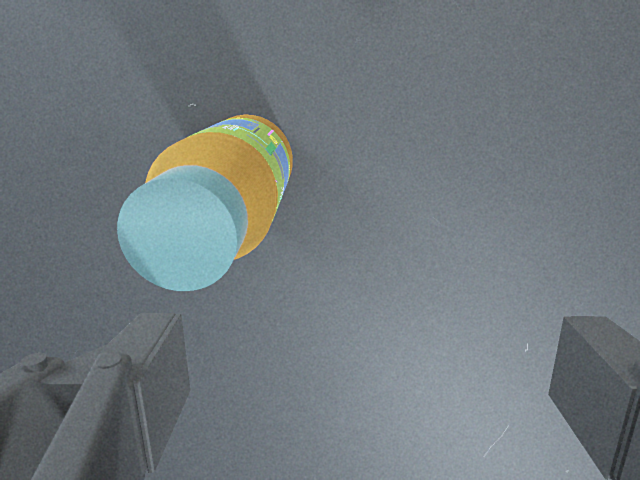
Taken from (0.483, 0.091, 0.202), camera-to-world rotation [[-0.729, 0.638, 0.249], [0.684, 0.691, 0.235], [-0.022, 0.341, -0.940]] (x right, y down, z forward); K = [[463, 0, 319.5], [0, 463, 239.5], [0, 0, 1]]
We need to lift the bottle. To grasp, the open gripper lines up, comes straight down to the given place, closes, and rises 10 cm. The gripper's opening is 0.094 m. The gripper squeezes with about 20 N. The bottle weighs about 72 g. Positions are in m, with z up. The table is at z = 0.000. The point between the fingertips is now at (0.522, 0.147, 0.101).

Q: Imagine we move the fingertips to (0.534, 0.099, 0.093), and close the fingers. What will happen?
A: It's held firmly, and lifts cleanly.

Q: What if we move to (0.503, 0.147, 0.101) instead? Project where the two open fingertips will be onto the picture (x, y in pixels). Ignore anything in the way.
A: (236, 308) and (622, 311)
